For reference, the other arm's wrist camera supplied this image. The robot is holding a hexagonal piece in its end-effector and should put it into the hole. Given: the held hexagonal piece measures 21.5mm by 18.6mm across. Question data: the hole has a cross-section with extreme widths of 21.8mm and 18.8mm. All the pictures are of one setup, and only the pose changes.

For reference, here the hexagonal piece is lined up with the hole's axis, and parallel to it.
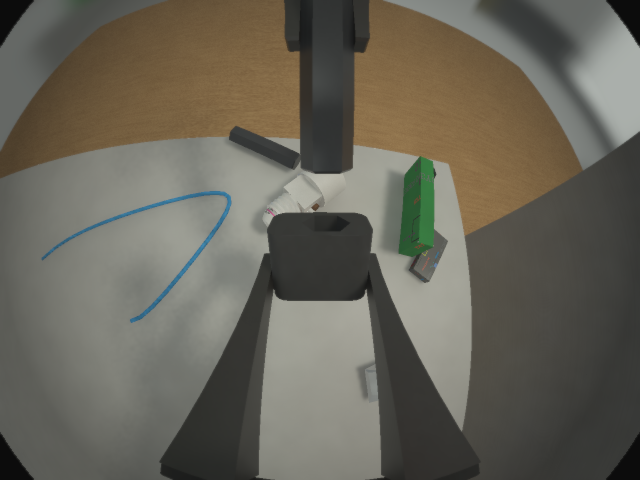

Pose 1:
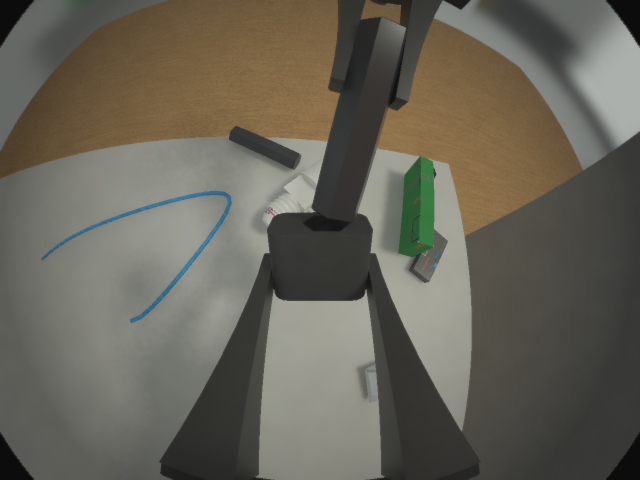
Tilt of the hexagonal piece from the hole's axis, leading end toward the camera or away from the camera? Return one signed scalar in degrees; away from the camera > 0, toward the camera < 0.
-1
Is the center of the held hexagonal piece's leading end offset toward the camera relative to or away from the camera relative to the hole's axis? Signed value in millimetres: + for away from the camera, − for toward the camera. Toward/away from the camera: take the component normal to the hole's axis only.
1.6
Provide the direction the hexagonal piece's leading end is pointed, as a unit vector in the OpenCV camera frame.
[-0.23, 0.87, 0.43]

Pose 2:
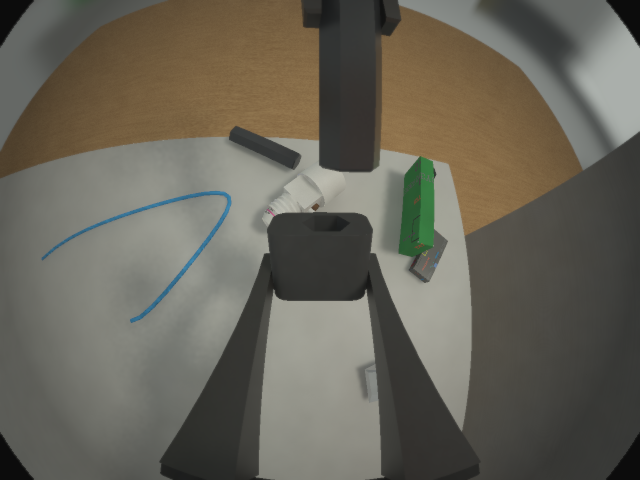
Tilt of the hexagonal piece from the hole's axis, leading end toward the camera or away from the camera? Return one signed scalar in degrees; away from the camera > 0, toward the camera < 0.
0
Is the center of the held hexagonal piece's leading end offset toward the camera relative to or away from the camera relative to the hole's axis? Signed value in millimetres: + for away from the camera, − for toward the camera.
-14.7
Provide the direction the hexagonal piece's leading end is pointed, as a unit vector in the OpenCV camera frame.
[0.00, 0.90, 0.45]

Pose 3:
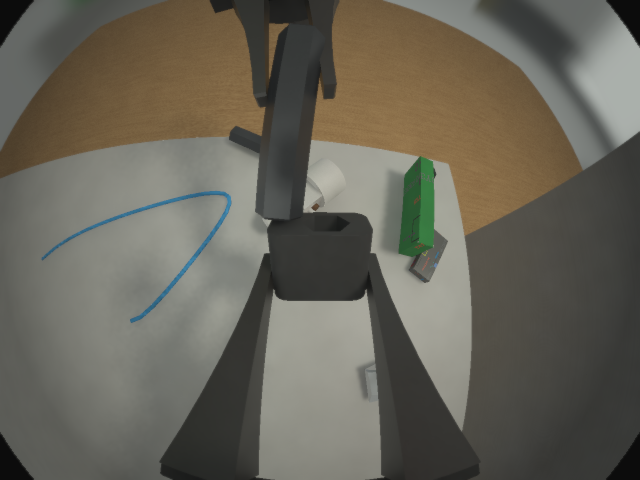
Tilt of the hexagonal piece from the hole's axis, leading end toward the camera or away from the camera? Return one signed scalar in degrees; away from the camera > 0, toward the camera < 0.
-8
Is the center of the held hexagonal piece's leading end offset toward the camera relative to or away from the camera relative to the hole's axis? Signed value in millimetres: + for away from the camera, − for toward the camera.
2.3
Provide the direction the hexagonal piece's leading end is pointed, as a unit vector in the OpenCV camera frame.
[-0.12, 0.95, 0.30]

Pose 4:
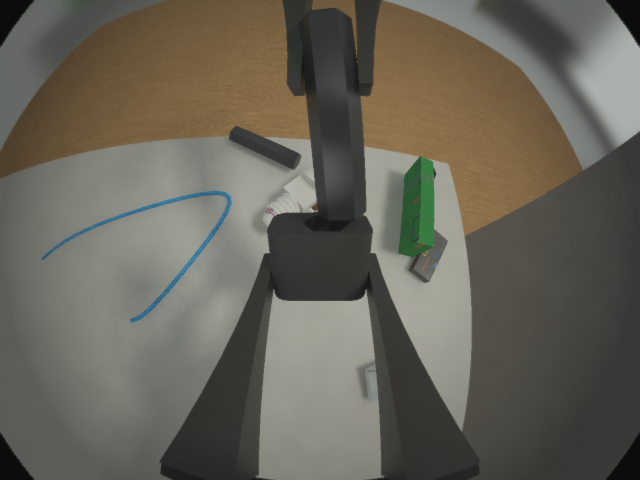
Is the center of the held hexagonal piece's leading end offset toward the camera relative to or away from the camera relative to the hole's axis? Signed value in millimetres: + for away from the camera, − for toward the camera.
0.8
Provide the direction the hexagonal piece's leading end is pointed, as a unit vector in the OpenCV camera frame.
[0.09, 0.89, 0.44]

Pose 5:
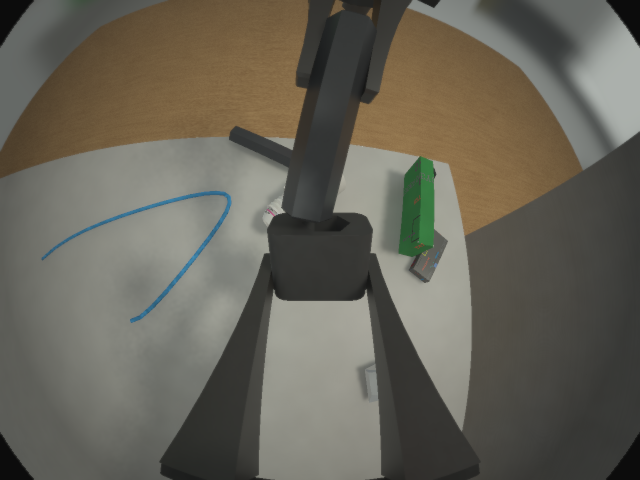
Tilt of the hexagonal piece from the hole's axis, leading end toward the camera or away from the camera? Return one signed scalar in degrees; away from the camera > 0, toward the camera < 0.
-5
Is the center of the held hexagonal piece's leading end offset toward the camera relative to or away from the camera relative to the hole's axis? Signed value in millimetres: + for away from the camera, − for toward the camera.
-4.6
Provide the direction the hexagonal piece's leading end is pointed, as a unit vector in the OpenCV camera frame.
[-0.22, 0.91, 0.36]

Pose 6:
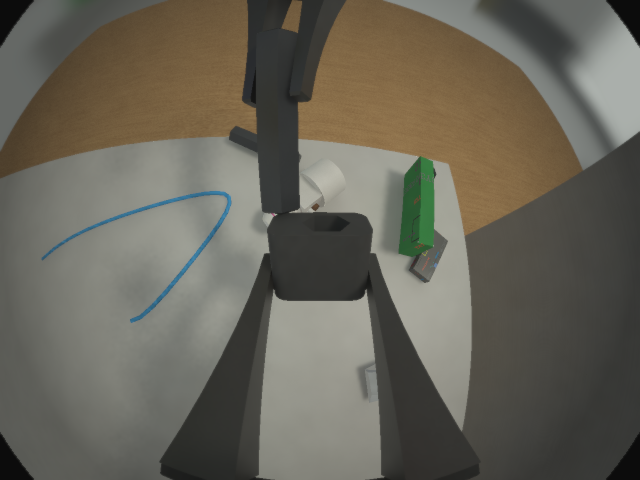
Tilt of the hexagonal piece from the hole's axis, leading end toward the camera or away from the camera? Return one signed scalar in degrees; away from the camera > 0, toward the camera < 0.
0
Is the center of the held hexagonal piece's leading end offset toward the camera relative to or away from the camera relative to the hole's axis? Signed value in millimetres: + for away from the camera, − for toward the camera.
17.0
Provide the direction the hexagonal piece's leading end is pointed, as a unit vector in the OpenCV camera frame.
[0.00, 0.90, 0.44]

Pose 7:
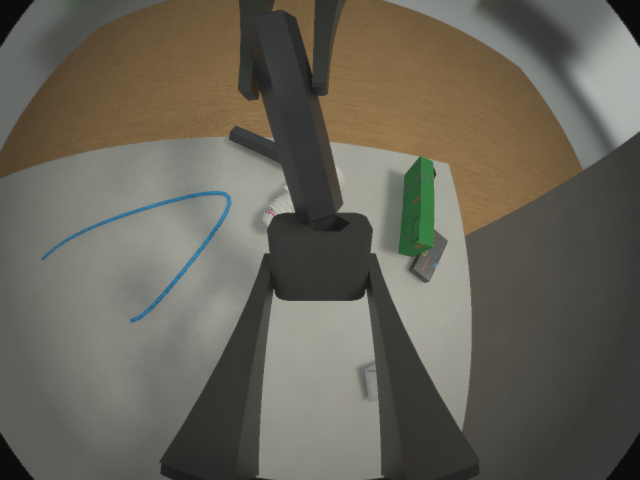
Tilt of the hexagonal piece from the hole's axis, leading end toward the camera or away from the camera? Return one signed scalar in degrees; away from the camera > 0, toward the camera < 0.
2
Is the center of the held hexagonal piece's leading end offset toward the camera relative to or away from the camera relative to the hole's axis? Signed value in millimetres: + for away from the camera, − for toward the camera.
1.0
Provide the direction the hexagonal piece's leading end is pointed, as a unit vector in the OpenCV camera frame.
[0.23, 0.86, 0.46]
